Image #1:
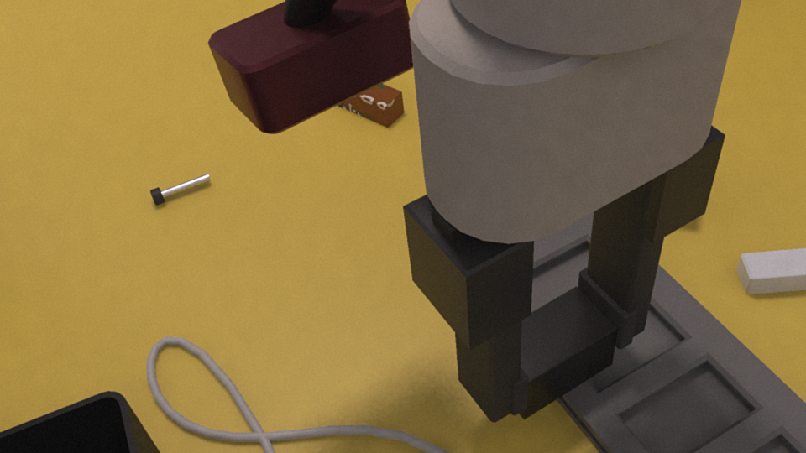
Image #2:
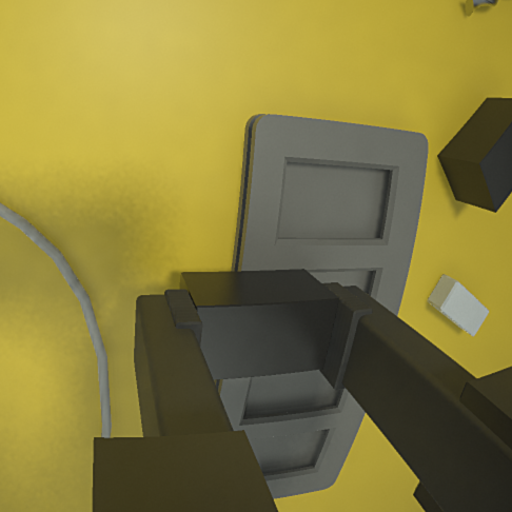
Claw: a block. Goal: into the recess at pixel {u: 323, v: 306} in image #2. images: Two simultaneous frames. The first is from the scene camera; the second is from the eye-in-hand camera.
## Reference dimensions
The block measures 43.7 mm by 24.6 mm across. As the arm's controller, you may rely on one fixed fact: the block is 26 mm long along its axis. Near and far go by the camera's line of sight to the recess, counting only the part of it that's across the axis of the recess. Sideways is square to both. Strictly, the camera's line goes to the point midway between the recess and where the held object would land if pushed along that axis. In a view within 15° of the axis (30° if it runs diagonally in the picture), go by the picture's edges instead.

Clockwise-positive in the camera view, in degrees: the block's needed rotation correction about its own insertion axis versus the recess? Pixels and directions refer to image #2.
2°
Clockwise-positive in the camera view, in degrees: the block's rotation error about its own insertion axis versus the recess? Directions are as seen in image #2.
-2°
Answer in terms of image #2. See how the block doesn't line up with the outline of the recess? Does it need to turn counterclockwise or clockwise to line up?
clockwise
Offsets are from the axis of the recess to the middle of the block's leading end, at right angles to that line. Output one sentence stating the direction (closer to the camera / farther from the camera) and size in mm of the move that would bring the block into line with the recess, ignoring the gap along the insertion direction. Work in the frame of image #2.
Move it 27.2 mm farther from the camera.
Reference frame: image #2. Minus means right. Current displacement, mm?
21.0 mm
